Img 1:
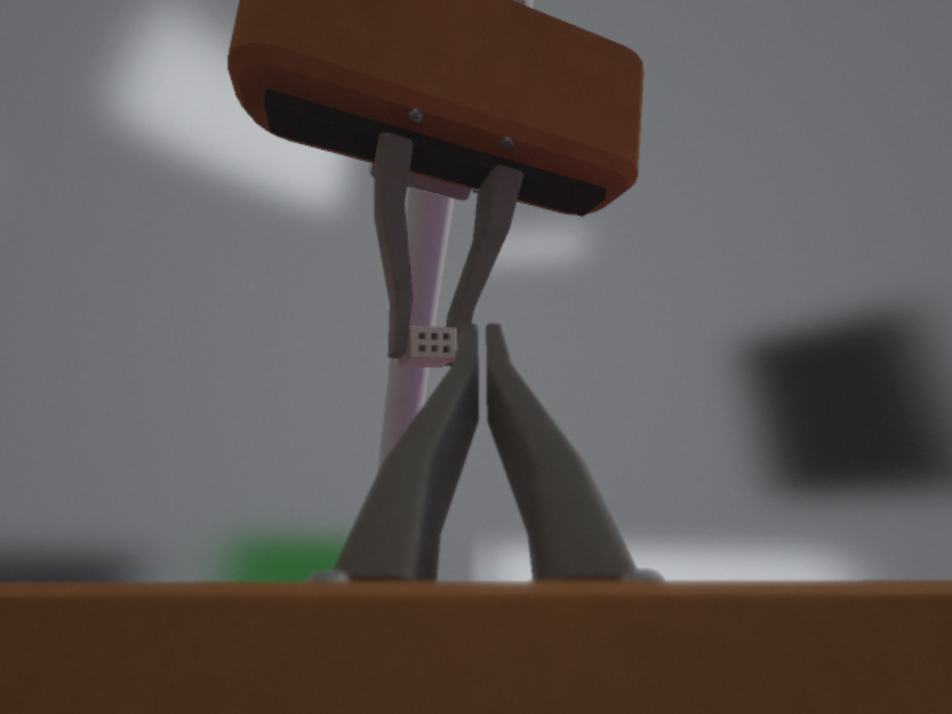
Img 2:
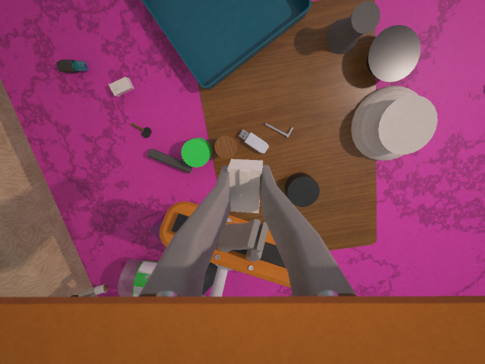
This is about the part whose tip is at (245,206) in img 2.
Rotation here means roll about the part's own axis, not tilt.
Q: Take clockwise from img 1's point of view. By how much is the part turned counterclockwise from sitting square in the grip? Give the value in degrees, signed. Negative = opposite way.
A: 7
